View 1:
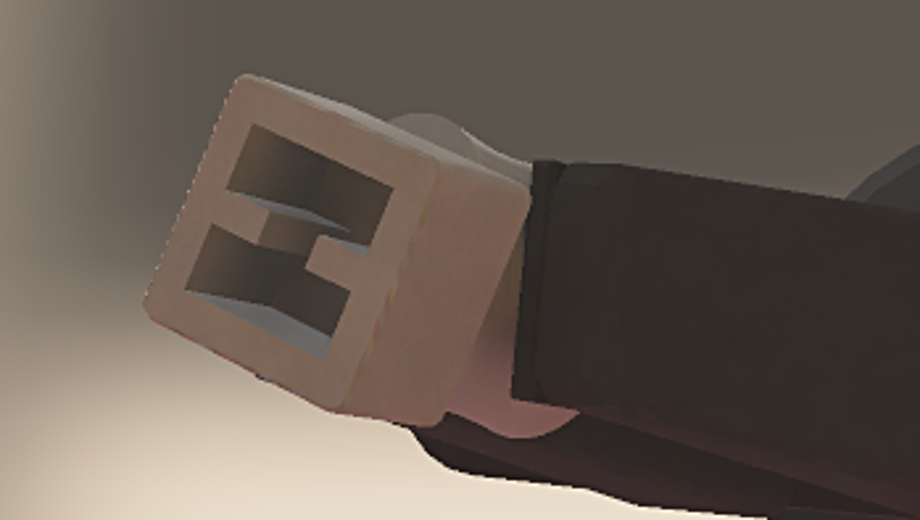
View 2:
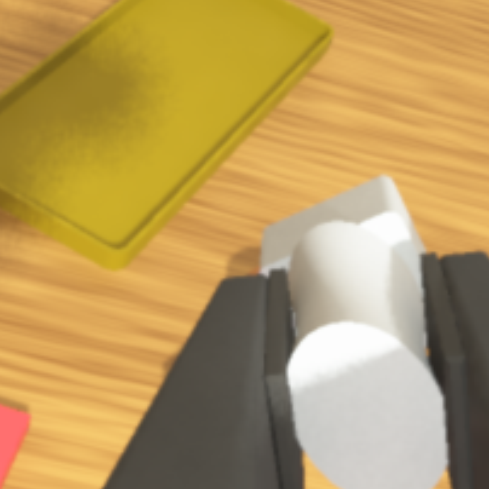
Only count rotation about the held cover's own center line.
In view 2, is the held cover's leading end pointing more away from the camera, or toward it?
away

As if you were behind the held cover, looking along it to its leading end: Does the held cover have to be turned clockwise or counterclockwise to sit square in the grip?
clockwise

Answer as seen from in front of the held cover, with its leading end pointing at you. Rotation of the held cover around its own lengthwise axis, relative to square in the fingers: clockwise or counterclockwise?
clockwise

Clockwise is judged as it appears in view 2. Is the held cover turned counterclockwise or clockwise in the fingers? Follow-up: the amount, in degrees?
counterclockwise, 19°
